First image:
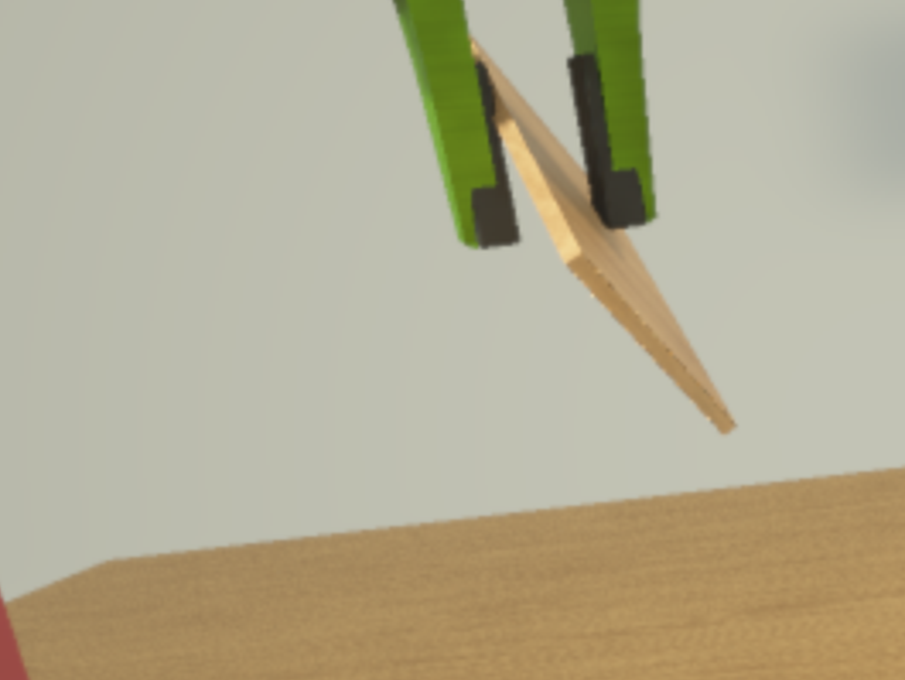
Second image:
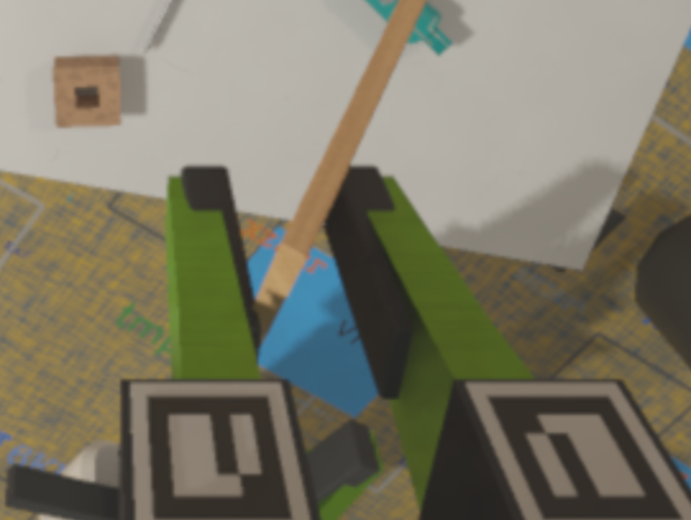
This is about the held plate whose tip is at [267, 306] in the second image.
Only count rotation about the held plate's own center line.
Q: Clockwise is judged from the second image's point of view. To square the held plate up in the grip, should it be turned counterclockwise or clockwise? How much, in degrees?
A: counterclockwise, 31 degrees
